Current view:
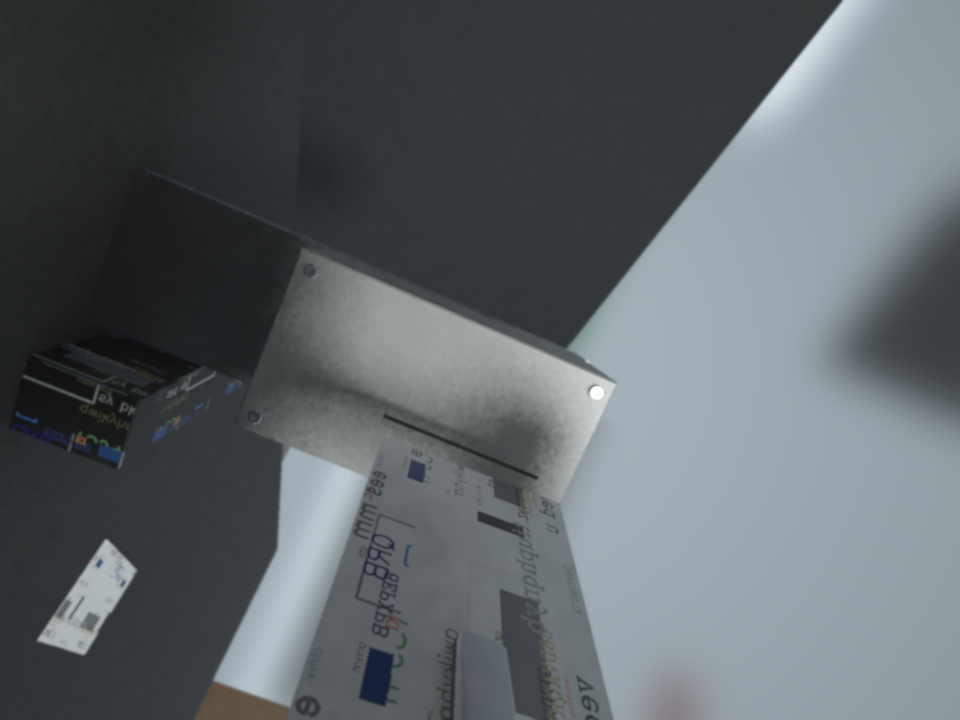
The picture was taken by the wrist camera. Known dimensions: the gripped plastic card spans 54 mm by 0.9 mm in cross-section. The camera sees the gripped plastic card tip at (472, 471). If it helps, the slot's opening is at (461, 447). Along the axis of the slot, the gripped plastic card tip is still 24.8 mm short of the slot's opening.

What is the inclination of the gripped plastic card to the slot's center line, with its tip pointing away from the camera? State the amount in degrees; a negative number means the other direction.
-10
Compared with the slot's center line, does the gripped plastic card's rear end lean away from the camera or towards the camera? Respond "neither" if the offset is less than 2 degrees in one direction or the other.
Away
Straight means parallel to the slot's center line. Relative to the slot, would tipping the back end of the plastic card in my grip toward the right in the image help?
Yes
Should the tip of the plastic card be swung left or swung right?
It should be swung left.
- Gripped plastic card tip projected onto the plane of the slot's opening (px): (471, 445)
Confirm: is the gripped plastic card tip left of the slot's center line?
No
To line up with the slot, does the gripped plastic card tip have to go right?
No
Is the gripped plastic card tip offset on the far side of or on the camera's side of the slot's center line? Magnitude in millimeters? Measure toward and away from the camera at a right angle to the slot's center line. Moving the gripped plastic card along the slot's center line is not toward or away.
0.6 mm to the camera's side
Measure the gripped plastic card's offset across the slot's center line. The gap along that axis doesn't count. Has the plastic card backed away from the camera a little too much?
No
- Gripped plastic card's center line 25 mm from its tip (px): (472, 523)
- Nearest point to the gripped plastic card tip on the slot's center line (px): (462, 473)
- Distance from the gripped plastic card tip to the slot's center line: 3.1 mm
